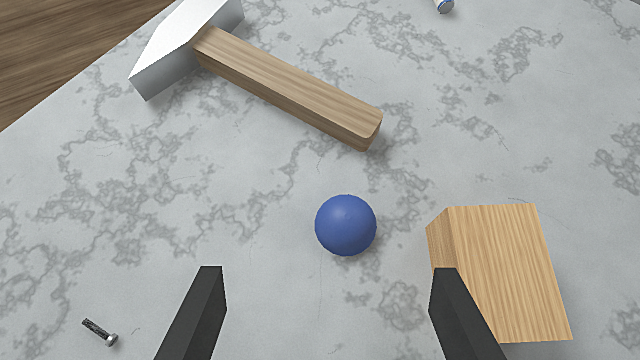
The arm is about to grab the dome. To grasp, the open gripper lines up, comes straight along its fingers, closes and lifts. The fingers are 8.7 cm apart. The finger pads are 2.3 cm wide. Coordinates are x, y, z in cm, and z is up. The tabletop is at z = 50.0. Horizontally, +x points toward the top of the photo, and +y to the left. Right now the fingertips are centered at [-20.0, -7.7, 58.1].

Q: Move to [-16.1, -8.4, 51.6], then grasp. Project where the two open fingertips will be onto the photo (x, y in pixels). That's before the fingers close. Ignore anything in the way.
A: [267, 233] and [405, 234]

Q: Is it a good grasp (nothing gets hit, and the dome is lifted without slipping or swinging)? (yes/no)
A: no
